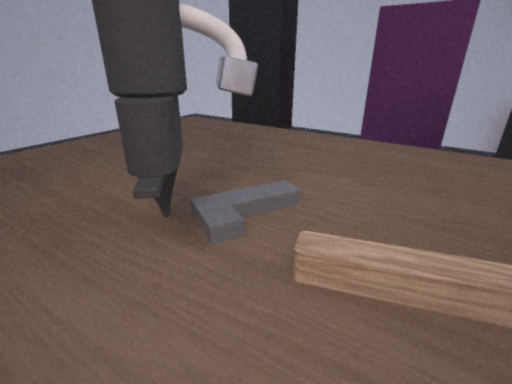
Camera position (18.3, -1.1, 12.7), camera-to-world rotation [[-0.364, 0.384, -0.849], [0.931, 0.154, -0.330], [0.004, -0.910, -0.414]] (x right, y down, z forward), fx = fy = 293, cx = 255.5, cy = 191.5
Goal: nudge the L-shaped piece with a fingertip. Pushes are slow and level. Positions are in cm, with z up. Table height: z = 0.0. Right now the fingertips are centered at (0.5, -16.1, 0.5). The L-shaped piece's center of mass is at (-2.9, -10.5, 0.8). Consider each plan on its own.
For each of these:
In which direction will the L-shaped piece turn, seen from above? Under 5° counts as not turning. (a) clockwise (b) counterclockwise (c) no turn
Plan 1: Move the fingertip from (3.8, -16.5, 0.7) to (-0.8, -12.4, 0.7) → c
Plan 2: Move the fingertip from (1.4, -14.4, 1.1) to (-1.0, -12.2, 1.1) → c
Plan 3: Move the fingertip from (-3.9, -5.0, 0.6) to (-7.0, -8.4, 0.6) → b
